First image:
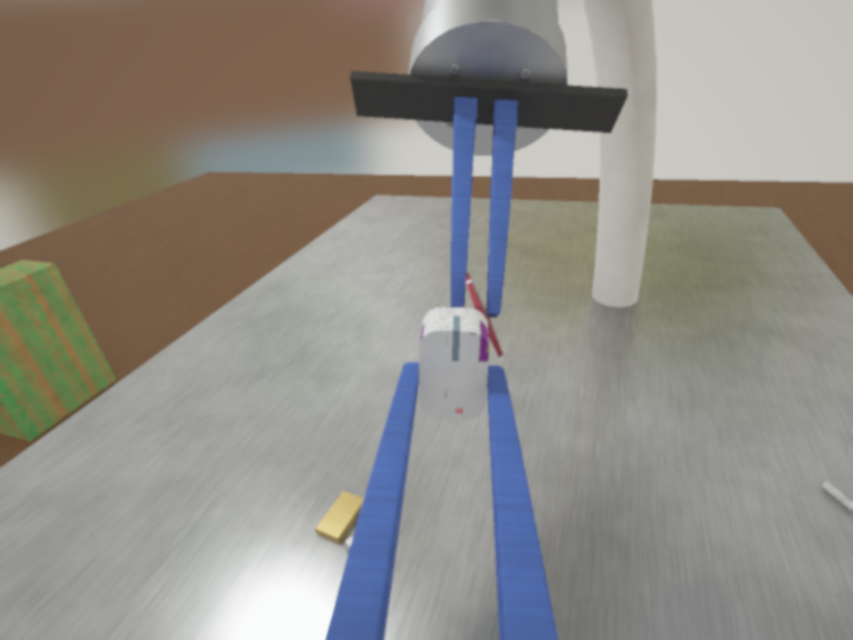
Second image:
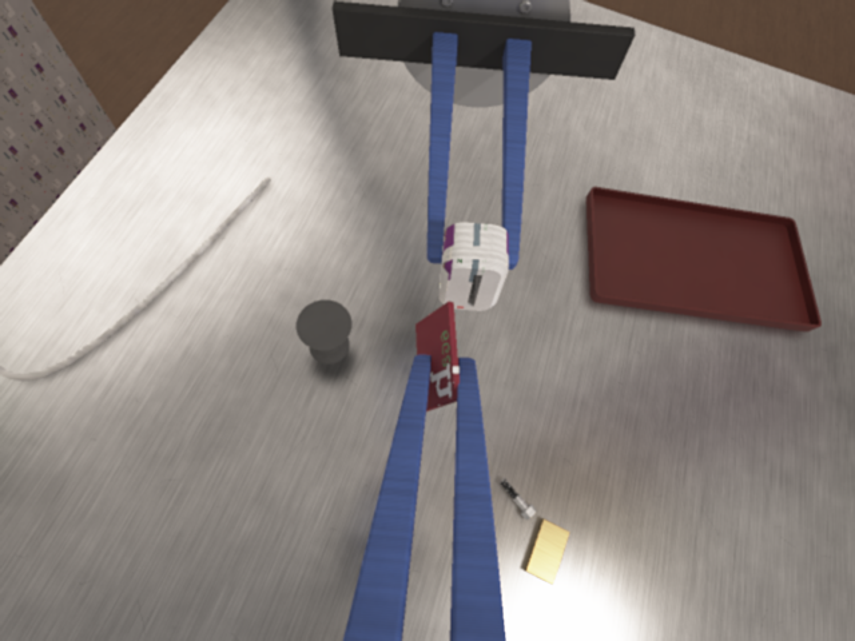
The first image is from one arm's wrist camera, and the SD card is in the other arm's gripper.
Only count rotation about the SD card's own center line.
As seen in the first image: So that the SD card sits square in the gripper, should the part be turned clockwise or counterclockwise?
clockwise
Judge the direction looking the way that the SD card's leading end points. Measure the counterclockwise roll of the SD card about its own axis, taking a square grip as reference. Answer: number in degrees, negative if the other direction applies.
-29
